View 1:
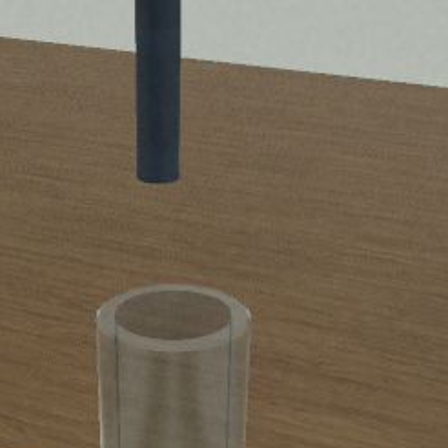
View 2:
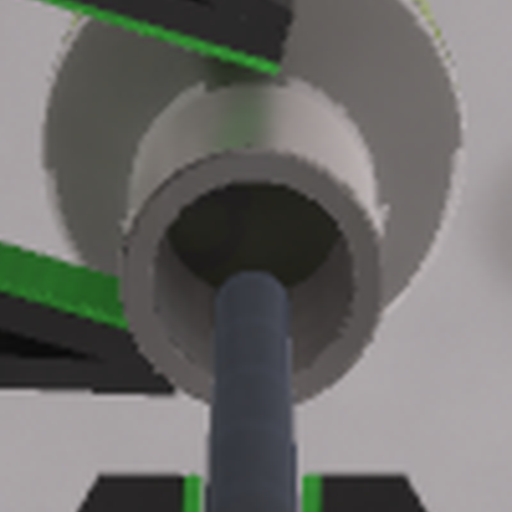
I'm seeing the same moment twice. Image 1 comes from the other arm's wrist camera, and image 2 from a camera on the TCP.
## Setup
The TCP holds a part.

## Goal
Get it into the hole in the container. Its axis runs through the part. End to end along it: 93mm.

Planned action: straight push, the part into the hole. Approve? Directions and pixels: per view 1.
Yes. It's lined up and straight, so slide it straight in.

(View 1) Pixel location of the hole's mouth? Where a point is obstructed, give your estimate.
(173, 314)

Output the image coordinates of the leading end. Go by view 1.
(158, 177)

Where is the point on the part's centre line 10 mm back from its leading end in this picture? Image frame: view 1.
(158, 86)

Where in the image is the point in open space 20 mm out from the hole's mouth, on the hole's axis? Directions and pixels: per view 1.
(174, 151)

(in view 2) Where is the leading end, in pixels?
(251, 306)

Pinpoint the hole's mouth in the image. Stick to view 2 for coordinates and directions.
(252, 282)

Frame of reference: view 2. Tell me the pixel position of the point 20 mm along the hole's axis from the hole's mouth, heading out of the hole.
(253, 344)

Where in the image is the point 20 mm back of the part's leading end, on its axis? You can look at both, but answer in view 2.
(251, 377)

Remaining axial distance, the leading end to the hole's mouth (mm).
17 mm

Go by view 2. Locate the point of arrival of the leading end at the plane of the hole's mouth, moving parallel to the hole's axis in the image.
(251, 255)

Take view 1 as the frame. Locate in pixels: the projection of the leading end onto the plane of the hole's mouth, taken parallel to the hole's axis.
(158, 316)

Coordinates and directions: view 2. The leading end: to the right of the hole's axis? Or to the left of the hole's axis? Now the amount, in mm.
0 mm
